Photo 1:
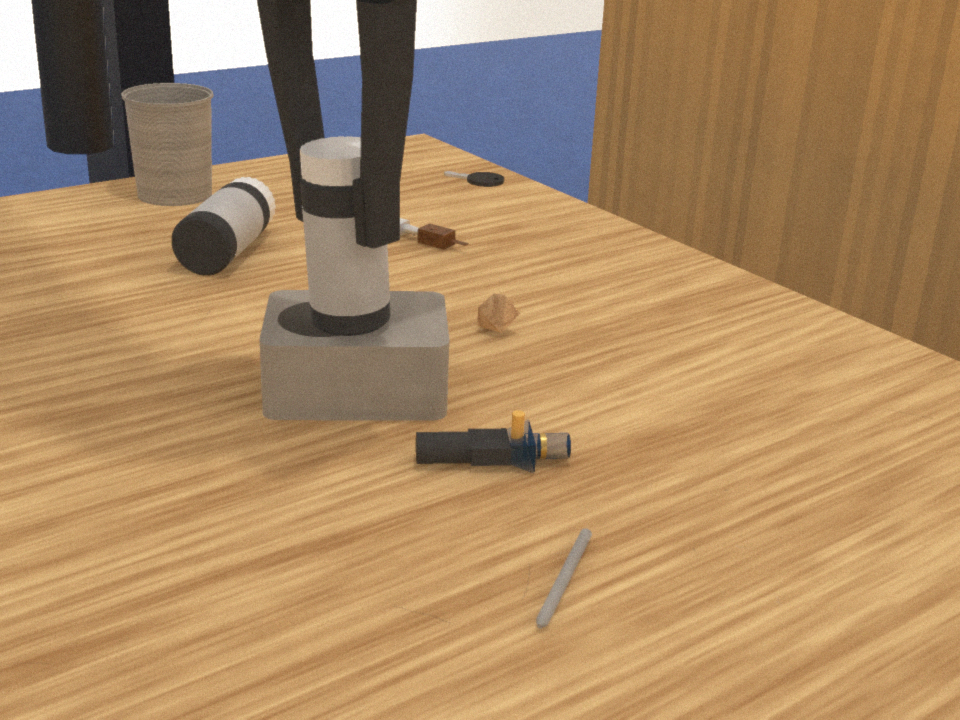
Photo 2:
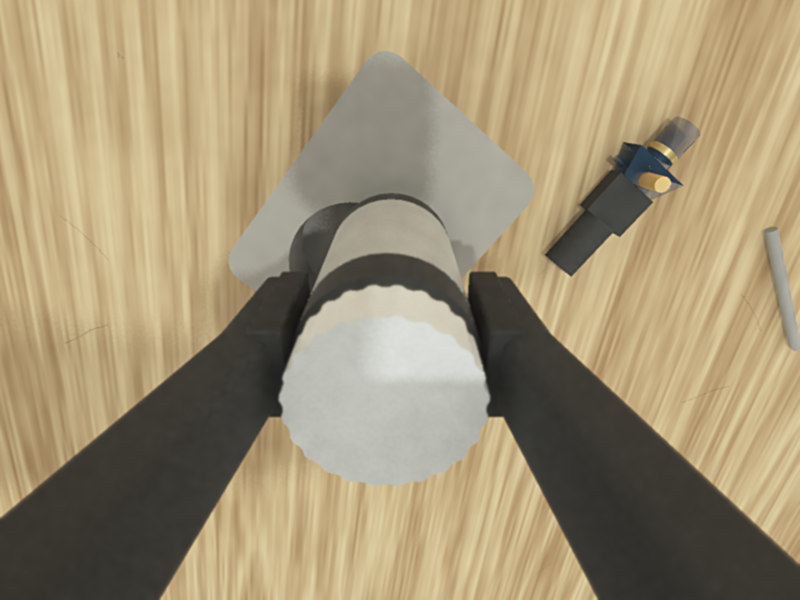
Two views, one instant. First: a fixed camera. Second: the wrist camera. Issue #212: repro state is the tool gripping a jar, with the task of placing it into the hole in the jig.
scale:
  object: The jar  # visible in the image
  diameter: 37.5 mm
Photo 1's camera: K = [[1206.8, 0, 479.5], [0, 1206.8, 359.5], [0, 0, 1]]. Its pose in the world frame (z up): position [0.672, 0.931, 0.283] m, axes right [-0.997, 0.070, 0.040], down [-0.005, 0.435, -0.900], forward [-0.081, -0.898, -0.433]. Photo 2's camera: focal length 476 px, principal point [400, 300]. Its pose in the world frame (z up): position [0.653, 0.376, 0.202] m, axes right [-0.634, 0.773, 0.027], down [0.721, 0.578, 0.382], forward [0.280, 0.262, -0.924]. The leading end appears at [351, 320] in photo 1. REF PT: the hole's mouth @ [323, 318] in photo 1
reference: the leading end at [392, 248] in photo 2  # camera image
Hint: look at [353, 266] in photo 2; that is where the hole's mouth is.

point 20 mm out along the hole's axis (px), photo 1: [322, 279]
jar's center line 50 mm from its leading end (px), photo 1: [344, 220]
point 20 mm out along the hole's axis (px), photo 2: [348, 287]
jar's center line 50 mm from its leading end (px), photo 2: [388, 317]
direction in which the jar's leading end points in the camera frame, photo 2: [0.00, -0.42, 0.91]
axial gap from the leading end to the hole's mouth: 1 mm
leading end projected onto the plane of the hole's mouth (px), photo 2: [392, 247]
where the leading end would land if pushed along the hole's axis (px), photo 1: [351, 323]
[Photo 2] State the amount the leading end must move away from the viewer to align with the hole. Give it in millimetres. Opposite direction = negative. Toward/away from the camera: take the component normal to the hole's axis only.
8
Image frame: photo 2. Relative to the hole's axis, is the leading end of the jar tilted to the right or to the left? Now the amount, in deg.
right, 1°
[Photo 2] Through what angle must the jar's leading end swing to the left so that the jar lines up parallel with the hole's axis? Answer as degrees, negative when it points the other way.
1
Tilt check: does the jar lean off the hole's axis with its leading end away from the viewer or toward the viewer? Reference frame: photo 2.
toward
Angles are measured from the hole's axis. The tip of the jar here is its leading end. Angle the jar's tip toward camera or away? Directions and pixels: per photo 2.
away
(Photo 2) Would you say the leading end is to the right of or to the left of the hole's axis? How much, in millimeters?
right, 12 mm
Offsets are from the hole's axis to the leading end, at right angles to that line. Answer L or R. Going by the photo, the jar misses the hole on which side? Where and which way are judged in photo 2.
R
